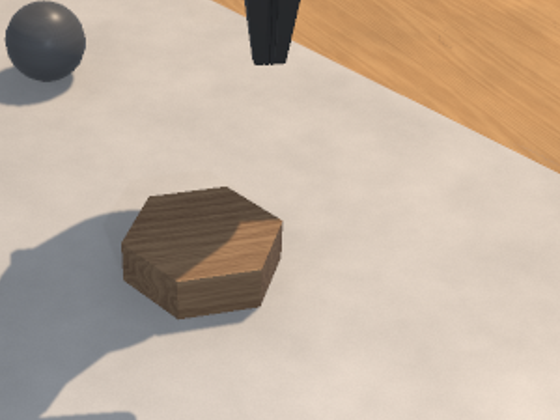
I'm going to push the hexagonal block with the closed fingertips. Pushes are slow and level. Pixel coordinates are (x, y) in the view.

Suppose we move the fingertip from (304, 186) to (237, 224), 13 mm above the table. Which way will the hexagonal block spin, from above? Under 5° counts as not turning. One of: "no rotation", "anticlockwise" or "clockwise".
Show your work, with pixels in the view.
In the view, it goes mostly left.
The center of mass is at (203, 250). Projected to the push's height, it's at (203, 243).
The push's line passes through the center of mass.
Pushing left, through the center of mass, slides it with almost no turn.
Answer: no rotation
